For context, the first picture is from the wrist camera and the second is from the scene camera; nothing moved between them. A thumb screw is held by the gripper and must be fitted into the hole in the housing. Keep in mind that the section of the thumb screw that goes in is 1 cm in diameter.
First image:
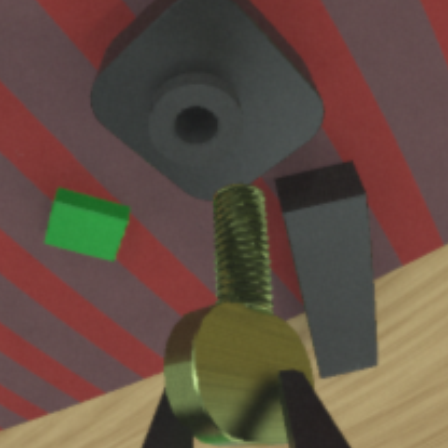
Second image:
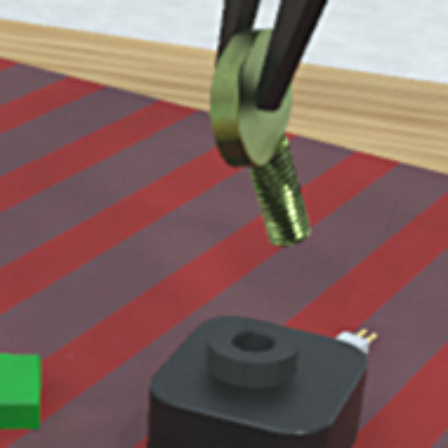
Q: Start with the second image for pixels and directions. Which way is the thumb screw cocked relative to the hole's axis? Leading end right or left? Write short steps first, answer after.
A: Leading end at (290, 234)
30 mm back along its center line: (257, 115)
If it were straight, that would be at (304, 101)
The difference has a component of 44.7 px left
At about 4.71 px/mm, that's 44.7 / 4.71 = 9.5 mm
Its rear end leans asin(9.5 / 30) = 18° that way, so its leading end points right
Answer: right
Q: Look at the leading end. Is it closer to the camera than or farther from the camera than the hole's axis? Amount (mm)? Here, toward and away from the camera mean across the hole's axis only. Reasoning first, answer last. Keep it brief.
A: The second image: leading end at (290, 234), hole at (253, 340)
The first image: leading end at (238, 196), hole at (196, 127)
Let g be the gap along the axis, d the offset away from the second image's camera, and s the offset to the right in the second image
s ≈ 6.2 mm
In the second image it looks 24.2 mm out along the axis: 0.89 g + 0.46 d = 24.2
In the first image it looks 7.7 mm across the axis (right is positive): -0.86 d + 0.52 s = 7.7
Solving: g = 29.9 mm, d = -5.2 mm
Answer: closer, 5.2 mm
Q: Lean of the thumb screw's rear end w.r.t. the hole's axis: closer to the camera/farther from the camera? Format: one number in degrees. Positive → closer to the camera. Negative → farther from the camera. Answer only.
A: +11
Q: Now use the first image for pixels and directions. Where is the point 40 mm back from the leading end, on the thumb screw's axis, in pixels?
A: (250, 413)
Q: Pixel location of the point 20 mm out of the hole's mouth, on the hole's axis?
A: (197, 176)
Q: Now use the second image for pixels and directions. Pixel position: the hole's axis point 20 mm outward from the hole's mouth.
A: (260, 263)
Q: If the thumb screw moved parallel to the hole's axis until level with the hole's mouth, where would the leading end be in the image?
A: (277, 353)
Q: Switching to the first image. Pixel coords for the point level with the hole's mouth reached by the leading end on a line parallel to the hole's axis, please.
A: (228, 117)
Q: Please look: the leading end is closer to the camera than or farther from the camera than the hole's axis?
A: closer
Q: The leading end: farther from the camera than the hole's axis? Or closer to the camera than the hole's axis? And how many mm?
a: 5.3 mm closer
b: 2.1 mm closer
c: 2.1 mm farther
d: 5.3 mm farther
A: b
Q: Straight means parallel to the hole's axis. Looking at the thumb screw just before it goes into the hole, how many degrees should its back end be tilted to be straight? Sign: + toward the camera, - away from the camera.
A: +21°
